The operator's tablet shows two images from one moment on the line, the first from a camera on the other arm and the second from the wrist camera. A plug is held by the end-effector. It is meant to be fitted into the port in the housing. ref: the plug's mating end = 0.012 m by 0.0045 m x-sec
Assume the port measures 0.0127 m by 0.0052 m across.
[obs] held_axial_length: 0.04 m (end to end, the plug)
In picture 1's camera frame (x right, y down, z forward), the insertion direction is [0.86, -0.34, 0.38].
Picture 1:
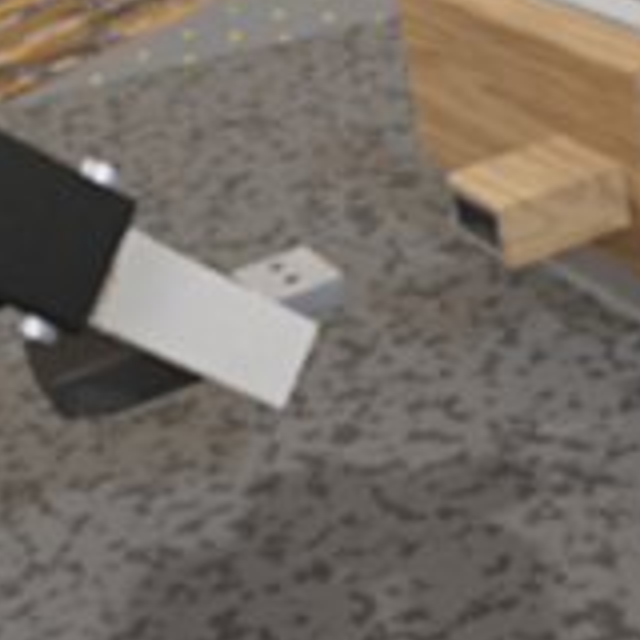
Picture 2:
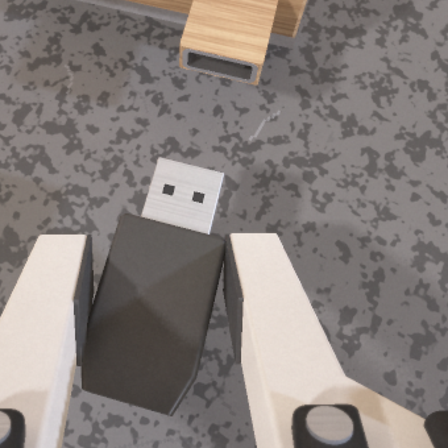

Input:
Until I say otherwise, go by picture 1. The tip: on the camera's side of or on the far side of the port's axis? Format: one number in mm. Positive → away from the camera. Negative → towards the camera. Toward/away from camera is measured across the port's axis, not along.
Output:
0.0
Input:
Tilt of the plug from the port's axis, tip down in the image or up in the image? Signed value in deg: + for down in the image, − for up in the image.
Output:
-0.3
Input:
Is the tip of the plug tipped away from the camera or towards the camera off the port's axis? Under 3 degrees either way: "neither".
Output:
neither
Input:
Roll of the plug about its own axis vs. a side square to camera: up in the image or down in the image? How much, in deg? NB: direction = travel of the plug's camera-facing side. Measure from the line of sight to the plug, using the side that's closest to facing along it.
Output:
down, 24.8 degrees
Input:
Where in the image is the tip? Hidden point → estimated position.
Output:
[326, 274]
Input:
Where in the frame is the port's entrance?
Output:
[477, 221]
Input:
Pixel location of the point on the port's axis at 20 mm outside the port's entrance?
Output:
[343, 269]
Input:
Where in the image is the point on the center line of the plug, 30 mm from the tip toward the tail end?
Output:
[113, 353]
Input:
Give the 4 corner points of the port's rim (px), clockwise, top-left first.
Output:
[452, 190], [496, 216], [502, 252], [458, 225]
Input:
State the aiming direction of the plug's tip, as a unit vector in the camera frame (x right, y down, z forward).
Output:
[0.86, -0.34, 0.38]
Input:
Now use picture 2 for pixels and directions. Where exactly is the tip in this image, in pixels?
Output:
[191, 168]
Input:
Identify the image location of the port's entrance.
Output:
[219, 66]
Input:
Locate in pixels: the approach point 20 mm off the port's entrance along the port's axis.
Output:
[194, 157]
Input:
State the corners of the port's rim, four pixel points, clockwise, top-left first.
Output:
[188, 51], [253, 66], [249, 80], [187, 65]
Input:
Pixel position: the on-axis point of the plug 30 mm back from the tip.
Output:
[145, 338]
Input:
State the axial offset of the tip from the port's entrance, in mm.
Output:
22.3 mm
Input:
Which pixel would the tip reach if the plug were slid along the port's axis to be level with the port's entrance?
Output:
[219, 65]
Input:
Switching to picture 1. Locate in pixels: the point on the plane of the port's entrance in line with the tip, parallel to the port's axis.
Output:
[476, 220]
